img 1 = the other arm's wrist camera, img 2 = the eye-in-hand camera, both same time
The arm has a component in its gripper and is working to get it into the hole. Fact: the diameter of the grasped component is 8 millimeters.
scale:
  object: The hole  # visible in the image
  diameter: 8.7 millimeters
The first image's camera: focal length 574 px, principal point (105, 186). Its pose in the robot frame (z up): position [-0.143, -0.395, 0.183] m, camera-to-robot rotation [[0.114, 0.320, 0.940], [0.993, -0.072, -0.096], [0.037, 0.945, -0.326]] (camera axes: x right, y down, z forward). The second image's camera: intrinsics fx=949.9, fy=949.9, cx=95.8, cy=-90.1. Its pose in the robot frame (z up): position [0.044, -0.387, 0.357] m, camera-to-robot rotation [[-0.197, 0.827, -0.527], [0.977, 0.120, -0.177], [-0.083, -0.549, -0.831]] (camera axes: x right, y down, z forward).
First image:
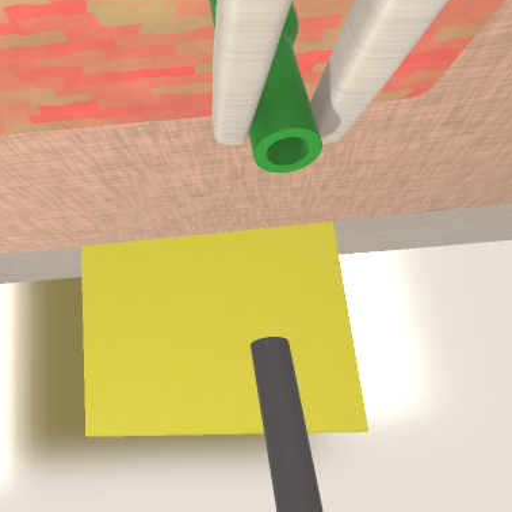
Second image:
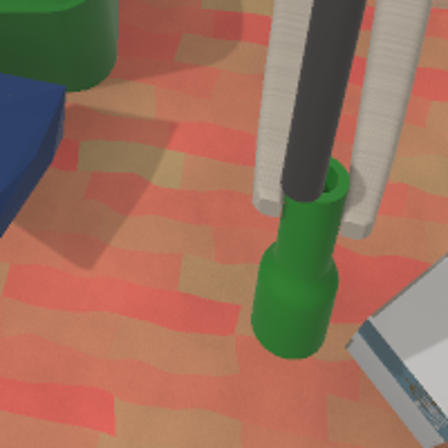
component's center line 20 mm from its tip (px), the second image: (315, 116)
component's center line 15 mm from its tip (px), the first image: (283, 418)
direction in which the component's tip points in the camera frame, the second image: [0.02, 0.77, 0.63]
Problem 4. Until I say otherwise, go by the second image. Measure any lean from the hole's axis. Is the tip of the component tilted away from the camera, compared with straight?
Yes
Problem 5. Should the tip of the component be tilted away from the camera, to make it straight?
No
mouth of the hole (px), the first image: (287, 151)
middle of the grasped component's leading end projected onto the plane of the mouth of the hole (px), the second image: (284, 273)
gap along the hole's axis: 30.1 mm
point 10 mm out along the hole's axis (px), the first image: (297, 190)
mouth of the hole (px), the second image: (319, 176)
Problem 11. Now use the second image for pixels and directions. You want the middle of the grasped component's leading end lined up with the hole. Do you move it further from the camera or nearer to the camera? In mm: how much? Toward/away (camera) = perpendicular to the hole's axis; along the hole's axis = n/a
26.6 mm further
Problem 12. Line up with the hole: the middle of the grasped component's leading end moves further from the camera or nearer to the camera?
further
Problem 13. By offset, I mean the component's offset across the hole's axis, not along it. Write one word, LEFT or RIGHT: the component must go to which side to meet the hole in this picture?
RIGHT
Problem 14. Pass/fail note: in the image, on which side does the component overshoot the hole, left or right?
Left
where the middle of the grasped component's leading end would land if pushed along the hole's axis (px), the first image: (247, 224)
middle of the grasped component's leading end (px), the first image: (269, 344)
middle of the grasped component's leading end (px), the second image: (301, 184)
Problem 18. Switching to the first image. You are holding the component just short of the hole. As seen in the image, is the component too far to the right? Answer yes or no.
No
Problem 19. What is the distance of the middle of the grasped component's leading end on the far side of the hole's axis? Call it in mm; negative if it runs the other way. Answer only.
24.1
